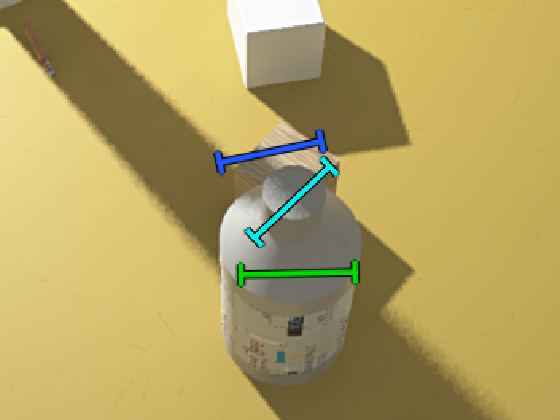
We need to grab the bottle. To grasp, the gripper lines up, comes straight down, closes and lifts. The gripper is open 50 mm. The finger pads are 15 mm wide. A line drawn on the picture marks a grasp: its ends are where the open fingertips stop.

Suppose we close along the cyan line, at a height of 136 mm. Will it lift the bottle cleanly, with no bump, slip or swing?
Yes
